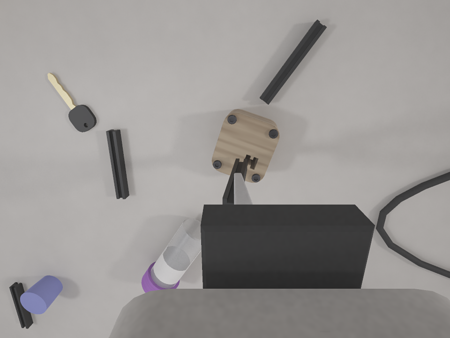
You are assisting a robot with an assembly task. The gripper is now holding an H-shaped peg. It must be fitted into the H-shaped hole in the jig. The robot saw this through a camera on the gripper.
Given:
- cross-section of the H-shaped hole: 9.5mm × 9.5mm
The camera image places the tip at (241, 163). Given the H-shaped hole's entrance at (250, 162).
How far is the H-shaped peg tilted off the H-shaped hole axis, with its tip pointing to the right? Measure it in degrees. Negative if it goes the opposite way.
1
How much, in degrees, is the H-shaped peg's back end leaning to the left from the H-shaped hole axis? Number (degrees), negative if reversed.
1
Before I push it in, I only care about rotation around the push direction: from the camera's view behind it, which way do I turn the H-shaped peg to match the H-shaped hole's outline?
Clockwise
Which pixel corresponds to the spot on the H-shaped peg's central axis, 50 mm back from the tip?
(233, 194)
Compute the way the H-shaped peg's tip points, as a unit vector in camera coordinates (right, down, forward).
[0.15, -0.36, 0.92]
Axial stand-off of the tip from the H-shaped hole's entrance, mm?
7 mm
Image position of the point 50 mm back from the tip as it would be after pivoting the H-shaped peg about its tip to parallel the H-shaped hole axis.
(235, 192)
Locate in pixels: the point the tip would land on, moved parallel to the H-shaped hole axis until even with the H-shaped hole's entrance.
(242, 160)
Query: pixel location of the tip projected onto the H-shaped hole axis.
(250, 165)
